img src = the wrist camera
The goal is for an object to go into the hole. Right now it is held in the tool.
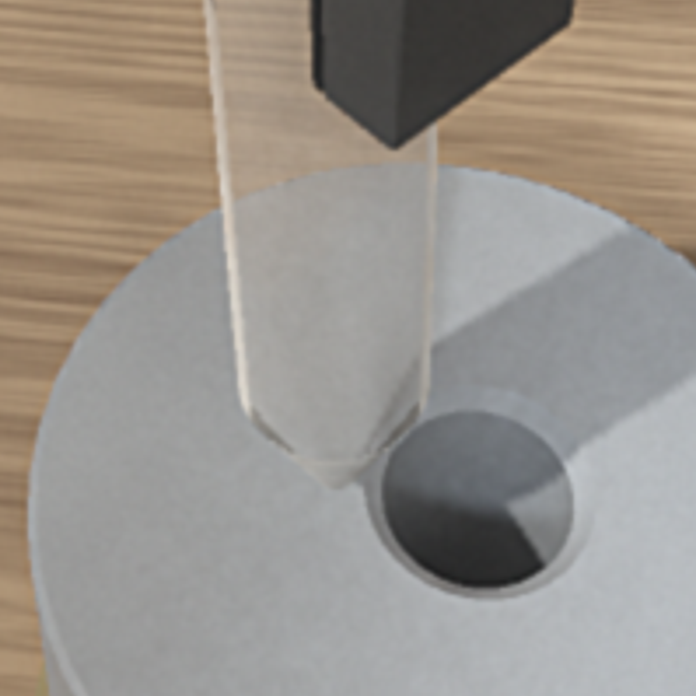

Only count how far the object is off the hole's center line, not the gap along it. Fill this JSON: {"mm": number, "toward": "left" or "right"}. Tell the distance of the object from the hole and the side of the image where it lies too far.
{"mm": 14.0, "toward": "left"}

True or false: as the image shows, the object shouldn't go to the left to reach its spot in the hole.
True

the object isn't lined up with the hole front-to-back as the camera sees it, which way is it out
forward, toward the camera

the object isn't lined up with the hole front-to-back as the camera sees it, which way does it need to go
back, away from the camera

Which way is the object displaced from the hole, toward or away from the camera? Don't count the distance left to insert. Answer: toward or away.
toward

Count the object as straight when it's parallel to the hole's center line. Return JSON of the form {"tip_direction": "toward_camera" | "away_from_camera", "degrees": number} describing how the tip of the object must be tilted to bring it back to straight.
{"tip_direction": "away_from_camera", "degrees": 3}

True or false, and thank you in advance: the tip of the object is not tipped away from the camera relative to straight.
True

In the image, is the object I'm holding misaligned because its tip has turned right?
Yes
